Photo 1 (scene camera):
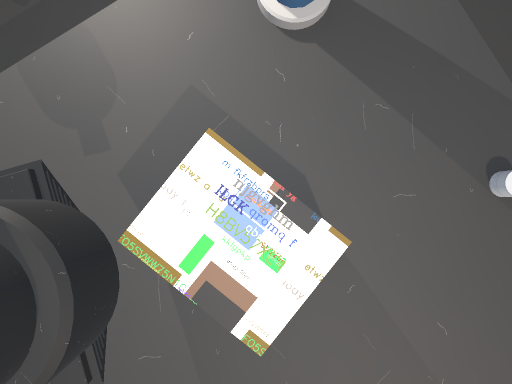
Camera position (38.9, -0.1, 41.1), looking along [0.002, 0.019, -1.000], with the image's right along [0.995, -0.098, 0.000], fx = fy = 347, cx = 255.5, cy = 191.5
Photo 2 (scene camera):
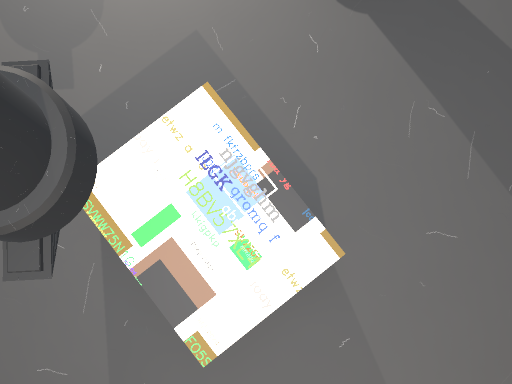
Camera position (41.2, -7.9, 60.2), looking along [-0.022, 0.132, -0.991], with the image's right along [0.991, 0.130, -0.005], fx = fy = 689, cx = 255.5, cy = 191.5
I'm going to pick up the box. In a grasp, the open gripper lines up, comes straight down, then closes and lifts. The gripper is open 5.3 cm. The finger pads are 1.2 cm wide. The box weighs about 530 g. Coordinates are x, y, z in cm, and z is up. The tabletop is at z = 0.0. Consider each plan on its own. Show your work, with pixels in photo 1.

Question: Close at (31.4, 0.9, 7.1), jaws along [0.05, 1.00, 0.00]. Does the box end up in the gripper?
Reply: Open fingertips: (177, 168) and (180, 222)
Their height above the table: 7.1 cm
Way in: a finger hits the box at (180, 228).
Answer: No

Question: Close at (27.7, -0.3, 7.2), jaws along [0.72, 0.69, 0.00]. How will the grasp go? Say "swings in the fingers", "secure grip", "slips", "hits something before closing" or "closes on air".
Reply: Open fingertips: (123, 233) and (159, 191)
Their height above the table: 7.2 cm
Way in: a finger hits the box at (158, 192).
Answer: hits something before closing
